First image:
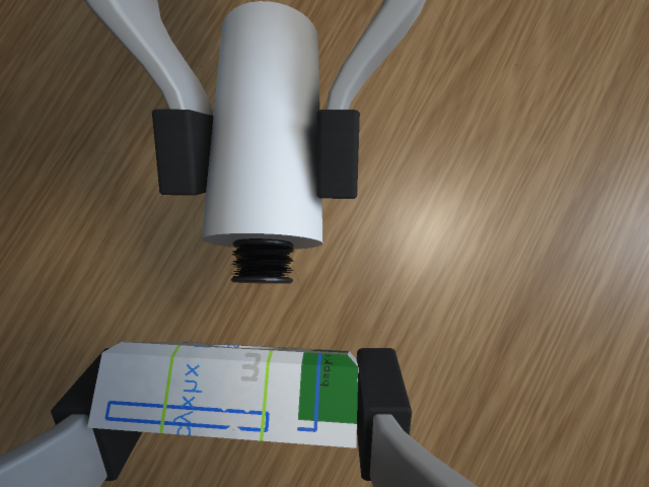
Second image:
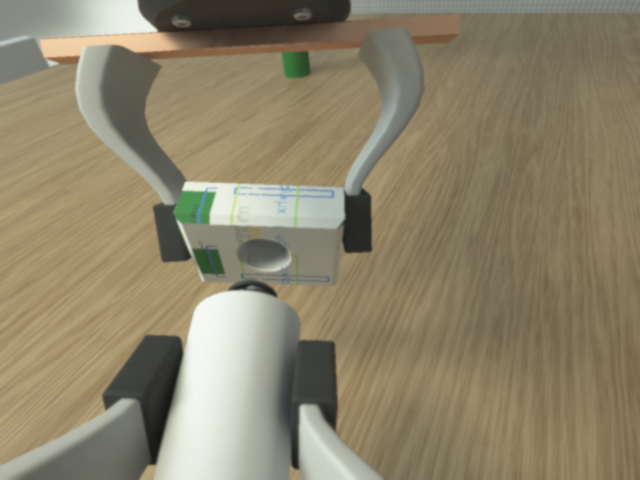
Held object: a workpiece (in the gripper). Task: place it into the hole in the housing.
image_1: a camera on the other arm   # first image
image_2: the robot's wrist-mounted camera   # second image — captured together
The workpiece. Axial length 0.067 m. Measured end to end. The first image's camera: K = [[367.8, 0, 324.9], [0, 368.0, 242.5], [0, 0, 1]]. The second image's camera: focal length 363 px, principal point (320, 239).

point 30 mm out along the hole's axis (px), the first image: (262, 229)
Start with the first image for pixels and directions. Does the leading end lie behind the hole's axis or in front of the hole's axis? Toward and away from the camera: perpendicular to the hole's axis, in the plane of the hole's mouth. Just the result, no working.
in front
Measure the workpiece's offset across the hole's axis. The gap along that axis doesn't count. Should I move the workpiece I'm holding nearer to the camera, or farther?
I should move it farther.
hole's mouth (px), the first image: (250, 347)
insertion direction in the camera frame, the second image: [0.02, -0.77, 0.63]
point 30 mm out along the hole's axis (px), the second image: (251, 341)
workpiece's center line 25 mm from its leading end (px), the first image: (265, 186)
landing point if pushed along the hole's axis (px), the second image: (259, 254)
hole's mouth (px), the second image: (264, 256)
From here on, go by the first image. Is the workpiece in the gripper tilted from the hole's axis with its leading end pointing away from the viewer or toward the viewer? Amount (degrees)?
7° away
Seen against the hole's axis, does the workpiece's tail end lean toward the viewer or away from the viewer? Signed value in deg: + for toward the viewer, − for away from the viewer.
7
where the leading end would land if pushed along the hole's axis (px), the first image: (256, 347)
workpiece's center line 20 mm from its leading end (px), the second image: (243, 355)
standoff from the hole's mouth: 15.7 mm
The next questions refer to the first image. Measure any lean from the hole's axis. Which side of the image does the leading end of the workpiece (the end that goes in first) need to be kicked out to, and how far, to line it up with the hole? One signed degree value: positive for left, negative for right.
3°
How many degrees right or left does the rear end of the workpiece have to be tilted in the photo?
3° right.
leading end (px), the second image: (252, 295)
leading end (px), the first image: (262, 282)
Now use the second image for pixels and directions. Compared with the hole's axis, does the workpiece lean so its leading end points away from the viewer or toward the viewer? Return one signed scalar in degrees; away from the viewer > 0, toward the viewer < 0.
7
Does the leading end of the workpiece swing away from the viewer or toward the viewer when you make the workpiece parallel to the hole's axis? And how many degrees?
7° toward
